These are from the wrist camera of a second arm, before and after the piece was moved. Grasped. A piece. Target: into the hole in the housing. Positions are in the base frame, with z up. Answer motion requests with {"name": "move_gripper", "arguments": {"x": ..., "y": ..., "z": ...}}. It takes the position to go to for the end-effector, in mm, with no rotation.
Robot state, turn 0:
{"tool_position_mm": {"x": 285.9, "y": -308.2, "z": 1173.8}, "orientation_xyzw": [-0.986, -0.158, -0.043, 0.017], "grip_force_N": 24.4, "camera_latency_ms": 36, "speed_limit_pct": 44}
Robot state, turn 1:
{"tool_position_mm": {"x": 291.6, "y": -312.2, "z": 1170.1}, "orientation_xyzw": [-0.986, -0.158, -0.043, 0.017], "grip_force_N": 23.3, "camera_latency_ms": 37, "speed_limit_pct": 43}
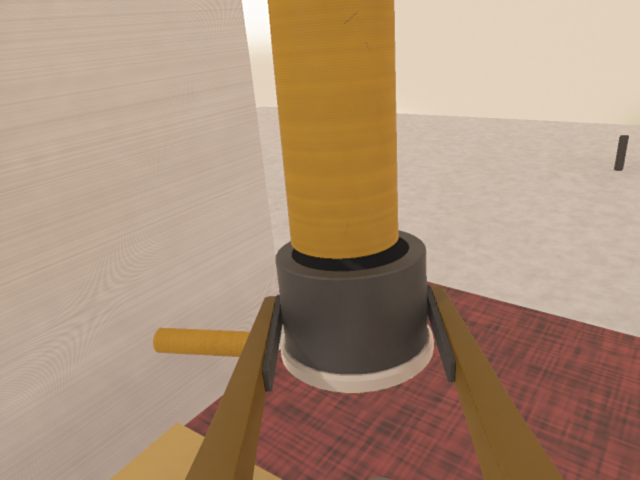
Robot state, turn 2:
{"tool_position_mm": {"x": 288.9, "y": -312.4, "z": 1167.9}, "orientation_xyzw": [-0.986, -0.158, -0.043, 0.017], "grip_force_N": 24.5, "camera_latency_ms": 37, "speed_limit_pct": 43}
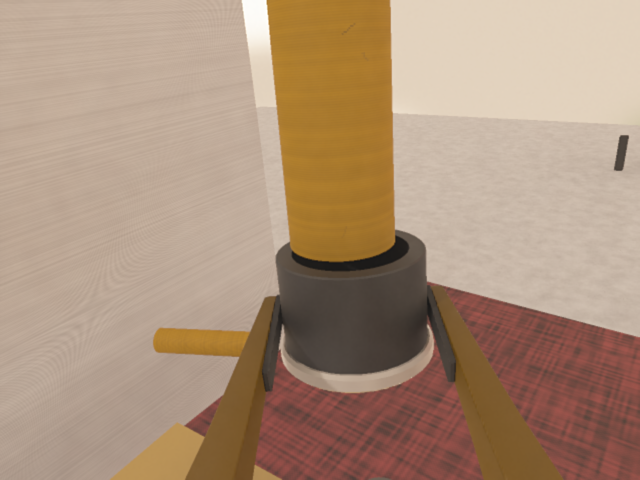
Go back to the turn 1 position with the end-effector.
{"name": "move_gripper", "arguments": {"x": 291.6, "y": -312.2, "z": 1170.1}}

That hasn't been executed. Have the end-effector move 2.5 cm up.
{"name": "move_gripper", "arguments": {"x": 288.9, "y": -312.4, "z": 1192.9}}
